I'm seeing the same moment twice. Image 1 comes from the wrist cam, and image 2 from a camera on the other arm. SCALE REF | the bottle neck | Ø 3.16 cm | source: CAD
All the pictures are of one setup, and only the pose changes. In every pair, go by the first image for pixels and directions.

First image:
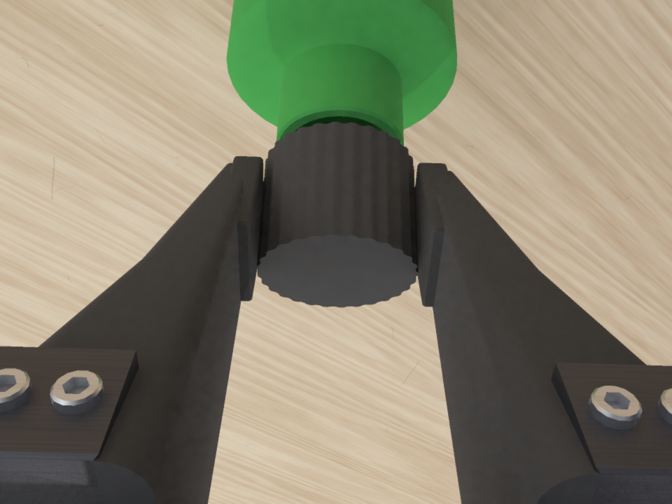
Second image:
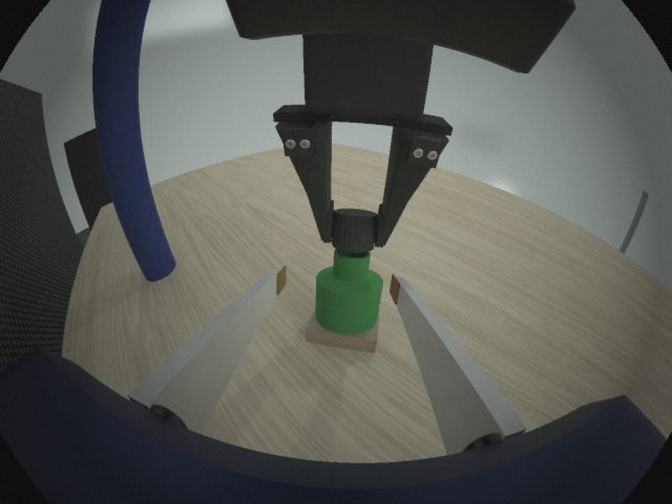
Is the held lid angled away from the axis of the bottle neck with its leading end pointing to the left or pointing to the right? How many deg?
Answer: 0.0°

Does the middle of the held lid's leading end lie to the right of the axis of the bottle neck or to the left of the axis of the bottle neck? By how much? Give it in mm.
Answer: 0 mm

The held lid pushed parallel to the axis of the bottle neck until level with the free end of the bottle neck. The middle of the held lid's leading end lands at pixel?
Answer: (340, 149)

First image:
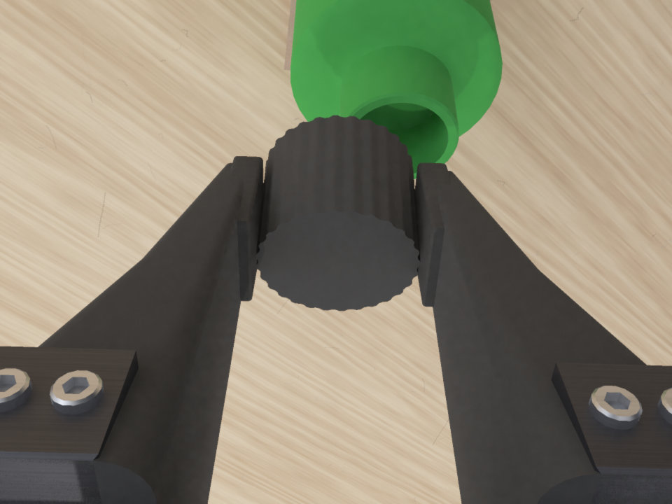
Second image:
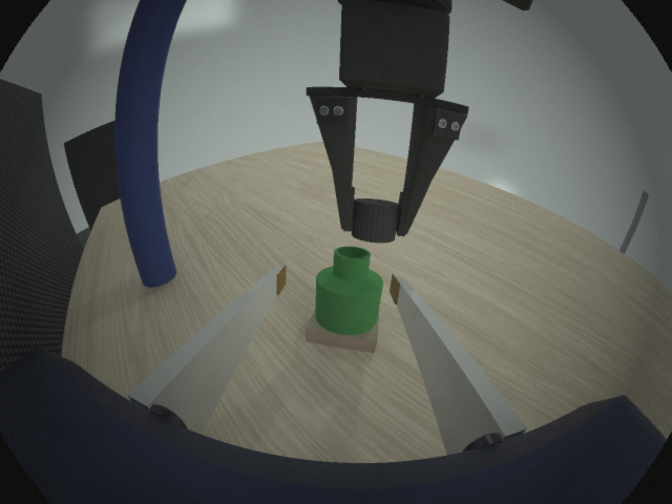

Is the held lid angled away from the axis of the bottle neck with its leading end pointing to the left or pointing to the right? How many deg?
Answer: 0.0°

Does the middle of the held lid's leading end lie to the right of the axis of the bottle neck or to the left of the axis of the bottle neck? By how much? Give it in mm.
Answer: 15 mm left

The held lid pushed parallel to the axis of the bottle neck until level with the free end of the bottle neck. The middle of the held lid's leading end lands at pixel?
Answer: (340, 126)

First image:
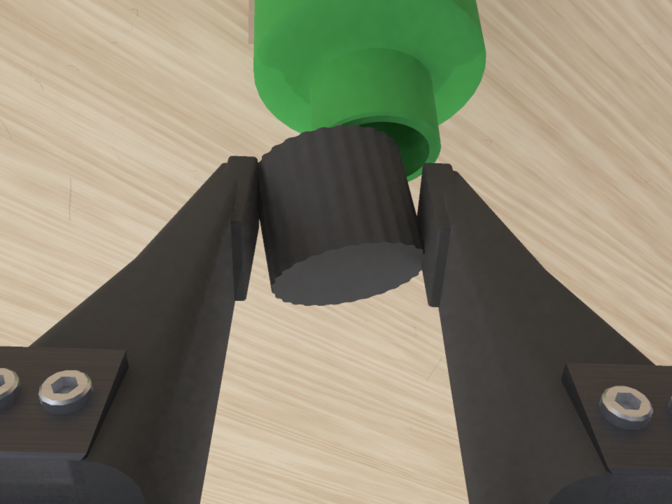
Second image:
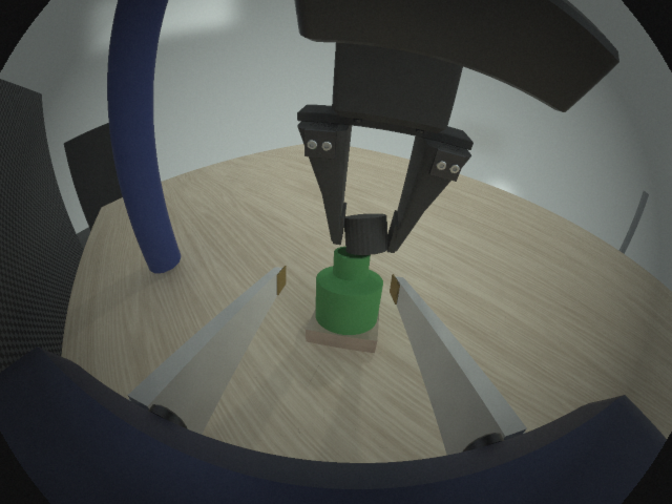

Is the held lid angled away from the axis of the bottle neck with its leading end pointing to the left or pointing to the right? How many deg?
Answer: 8.2° left

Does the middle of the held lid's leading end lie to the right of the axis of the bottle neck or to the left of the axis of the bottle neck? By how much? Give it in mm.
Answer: 12 mm left

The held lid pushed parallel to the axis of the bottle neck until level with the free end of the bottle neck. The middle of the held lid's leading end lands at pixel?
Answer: (326, 156)

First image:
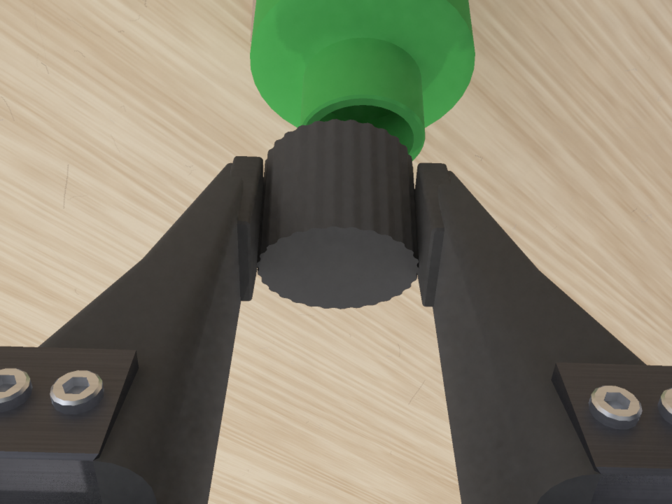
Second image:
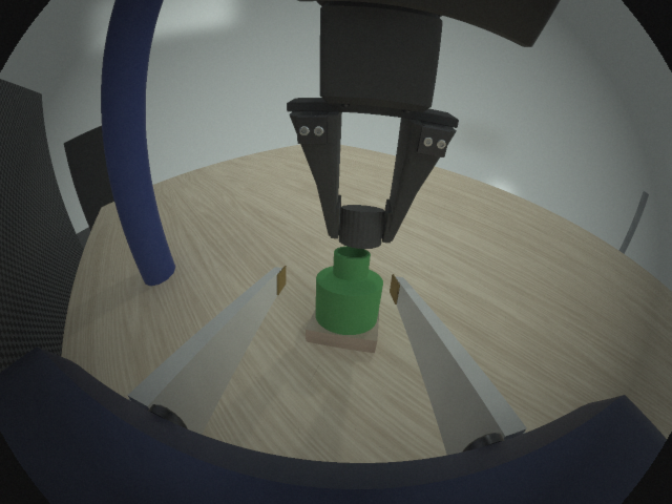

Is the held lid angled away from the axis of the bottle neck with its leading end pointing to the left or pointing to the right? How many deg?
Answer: 0.5° left

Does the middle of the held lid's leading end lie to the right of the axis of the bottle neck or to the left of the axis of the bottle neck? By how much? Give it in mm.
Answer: 6 mm left

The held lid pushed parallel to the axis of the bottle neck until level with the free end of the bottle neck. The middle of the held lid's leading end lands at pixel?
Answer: (339, 140)
